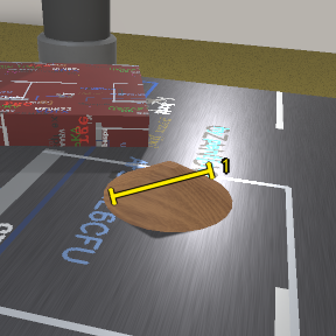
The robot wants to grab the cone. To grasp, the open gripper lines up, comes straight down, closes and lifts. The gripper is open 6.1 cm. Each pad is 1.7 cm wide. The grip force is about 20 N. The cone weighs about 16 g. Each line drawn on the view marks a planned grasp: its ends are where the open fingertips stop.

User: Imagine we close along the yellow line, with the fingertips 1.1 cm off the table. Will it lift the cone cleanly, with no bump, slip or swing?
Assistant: No
